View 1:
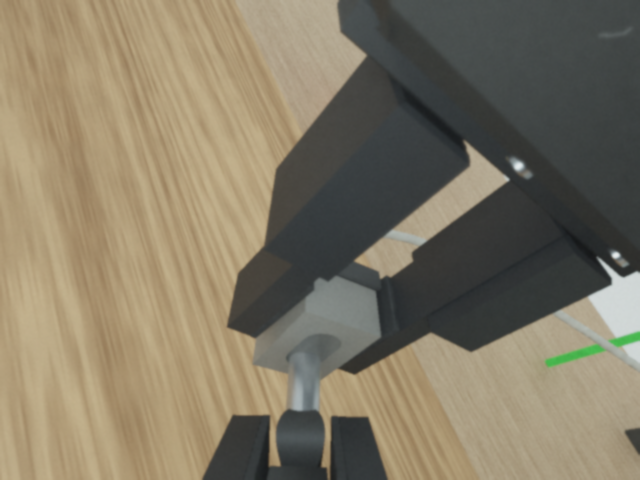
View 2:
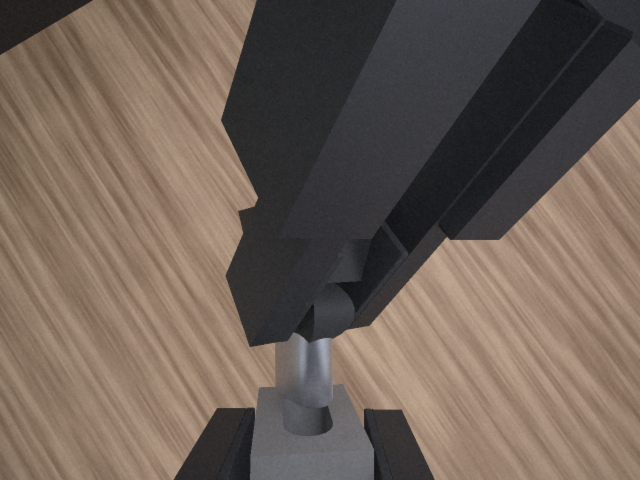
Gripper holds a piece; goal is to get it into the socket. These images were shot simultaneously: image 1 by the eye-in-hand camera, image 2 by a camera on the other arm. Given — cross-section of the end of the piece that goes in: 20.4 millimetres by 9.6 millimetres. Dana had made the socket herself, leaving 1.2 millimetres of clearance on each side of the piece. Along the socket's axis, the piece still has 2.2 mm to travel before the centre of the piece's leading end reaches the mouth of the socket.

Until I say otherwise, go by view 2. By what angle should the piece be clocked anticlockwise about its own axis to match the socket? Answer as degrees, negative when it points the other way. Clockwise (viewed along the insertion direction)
-29

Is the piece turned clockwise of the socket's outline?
No.

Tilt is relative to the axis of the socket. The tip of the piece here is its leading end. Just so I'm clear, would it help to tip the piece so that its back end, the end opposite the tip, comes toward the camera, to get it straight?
Yes

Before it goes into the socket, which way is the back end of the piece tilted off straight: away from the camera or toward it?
The back end is tilted 2° away from the camera.

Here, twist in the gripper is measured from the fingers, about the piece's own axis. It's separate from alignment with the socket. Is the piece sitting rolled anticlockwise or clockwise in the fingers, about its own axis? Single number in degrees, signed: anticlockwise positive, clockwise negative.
0

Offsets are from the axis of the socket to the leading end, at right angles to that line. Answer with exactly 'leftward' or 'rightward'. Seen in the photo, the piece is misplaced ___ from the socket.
leftward

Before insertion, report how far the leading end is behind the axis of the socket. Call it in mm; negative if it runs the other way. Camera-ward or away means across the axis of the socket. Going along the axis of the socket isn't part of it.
5.6

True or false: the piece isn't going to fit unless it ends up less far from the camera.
True
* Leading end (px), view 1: (305, 365)
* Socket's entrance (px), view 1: (312, 351)
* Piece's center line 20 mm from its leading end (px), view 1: (301, 434)
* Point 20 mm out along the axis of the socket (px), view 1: (311, 418)
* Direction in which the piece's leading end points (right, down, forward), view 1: [0.02, -0.73, 0.68]
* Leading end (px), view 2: (302, 395)
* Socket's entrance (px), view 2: (306, 413)
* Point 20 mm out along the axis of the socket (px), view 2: (306, 334)
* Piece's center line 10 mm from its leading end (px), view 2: (302, 357)
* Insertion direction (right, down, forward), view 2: [-0.01, 1.00, -0.01]
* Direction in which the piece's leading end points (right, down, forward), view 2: [0.01, 1.00, -0.05]
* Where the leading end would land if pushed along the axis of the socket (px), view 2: (302, 403)
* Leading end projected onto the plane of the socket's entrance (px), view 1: (305, 359)
